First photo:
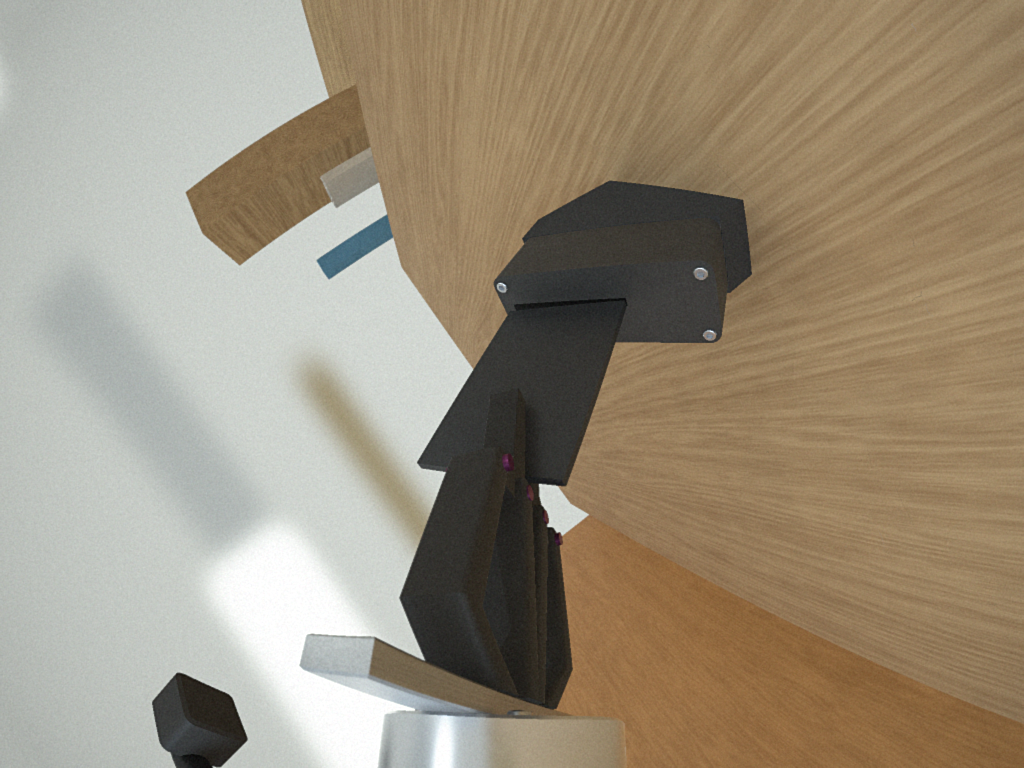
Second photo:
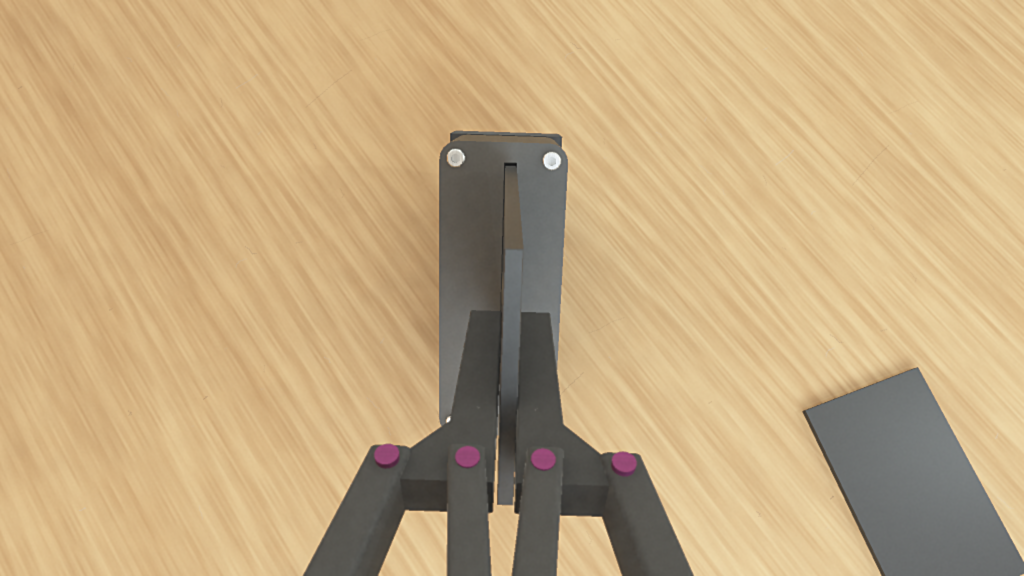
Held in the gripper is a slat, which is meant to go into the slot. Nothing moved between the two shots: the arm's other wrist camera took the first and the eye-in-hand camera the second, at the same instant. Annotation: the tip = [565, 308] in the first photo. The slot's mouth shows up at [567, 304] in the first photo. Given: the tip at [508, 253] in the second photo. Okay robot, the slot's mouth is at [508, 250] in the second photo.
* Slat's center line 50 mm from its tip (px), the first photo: [528, 384]
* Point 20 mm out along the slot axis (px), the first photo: [551, 331]
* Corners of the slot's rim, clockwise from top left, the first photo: [513, 304], [625, 297], [627, 305], [516, 311]
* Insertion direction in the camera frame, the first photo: [0.42, -0.71, 0.57]
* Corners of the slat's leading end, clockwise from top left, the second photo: [505, 165], [516, 166], [510, 332], [500, 332]
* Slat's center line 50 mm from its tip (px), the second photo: [508, 308]
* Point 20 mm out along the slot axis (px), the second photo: [507, 264]
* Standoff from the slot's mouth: 3.3 mm
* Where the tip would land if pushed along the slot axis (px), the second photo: [508, 251]
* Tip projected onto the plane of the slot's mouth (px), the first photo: [567, 304]
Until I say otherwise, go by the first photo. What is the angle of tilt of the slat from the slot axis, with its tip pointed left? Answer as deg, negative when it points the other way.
2
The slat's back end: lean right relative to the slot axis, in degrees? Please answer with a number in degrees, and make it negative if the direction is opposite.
2
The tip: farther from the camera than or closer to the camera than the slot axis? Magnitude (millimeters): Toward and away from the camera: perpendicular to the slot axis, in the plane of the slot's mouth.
Closer, 0.2 mm
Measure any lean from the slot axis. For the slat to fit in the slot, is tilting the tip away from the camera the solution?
No
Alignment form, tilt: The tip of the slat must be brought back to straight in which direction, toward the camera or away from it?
The tip must be brought back 3° toward the camera.
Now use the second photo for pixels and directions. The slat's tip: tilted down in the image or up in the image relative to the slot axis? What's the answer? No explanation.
Up
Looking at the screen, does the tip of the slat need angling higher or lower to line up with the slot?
Lower
